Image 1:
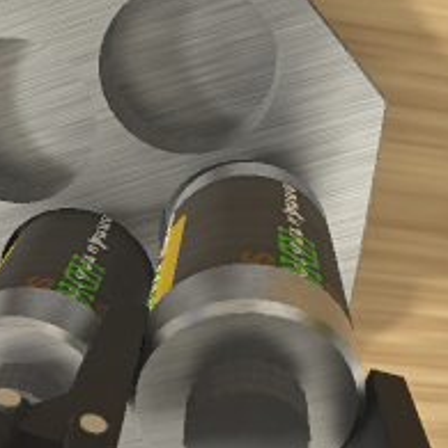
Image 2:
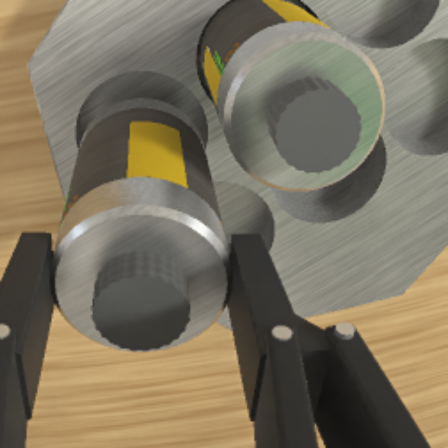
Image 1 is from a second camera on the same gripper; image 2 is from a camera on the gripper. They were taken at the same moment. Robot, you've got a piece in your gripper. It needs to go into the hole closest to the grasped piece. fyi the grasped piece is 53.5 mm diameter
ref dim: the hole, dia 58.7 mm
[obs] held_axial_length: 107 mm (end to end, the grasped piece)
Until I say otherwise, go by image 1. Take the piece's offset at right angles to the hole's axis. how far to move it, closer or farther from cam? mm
farther, 5.6 mm

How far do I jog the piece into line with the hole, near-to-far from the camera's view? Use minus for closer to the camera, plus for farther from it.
+5.6 mm

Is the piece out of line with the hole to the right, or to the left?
right

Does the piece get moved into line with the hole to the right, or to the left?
left
